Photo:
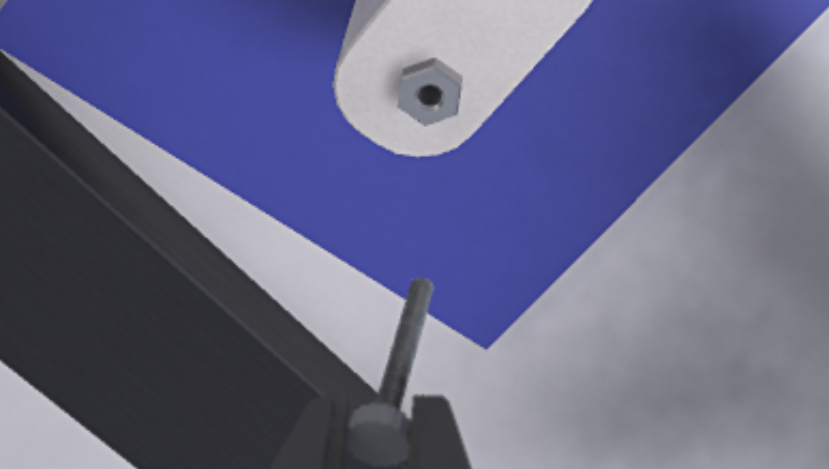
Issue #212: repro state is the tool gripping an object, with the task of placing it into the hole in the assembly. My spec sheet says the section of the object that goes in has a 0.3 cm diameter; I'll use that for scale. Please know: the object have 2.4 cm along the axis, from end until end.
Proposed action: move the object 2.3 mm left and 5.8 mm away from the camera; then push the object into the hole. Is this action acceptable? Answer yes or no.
No. Swing the object's tail end 7° right and 6° toward the camera, pivoting on its tip. Then make that move, and push it straight in.
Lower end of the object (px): (422, 285)
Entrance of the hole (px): (429, 97)
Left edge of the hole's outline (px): (417, 96)
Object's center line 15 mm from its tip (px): (396, 376)
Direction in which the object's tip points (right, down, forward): [0.11, -0.49, 0.86]
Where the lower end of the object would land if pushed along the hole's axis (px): (446, 69)
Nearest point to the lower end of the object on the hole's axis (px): (399, 320)
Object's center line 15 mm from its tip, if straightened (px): (412, 369)
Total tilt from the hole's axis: 9°
